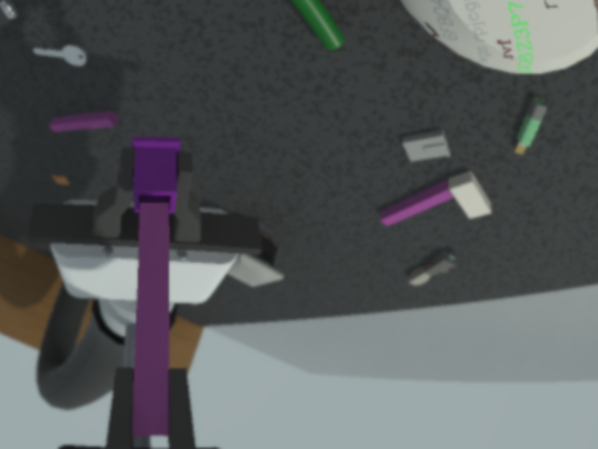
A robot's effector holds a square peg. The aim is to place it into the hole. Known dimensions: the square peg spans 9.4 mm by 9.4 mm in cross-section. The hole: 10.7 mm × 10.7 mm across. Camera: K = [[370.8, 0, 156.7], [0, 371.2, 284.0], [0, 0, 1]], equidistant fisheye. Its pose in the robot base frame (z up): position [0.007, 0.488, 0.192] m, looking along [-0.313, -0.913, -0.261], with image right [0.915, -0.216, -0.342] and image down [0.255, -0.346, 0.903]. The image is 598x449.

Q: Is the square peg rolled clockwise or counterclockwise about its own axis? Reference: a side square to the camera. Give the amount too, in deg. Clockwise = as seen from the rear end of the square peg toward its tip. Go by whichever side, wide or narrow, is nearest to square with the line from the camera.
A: 0°
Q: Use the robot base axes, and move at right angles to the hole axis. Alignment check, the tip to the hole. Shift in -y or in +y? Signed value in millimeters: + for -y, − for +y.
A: 0.0
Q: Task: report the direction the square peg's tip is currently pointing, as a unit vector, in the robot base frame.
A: [-0.35, -0.05, -0.94]
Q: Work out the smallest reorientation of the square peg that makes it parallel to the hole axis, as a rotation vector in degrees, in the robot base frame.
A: [6, -2, -2]
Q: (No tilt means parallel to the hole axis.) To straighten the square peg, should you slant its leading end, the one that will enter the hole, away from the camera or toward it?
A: toward
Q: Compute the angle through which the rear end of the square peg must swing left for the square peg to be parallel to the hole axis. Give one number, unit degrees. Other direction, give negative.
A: 0
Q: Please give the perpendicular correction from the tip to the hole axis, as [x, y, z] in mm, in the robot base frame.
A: [0.0, 0.0, 0.0]
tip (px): [154, 211]
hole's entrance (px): [154, 203]
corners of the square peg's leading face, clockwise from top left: [140, 202], [168, 203], [167, 219], [141, 218]
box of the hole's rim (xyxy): [138, 194, 170, 211]
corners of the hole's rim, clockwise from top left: [138, 194], [170, 195], [169, 211], [139, 210]
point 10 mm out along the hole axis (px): [154, 228]
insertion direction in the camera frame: [0.02, -0.95, 0.30]
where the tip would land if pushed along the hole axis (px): [154, 203]
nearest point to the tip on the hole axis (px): [154, 211]
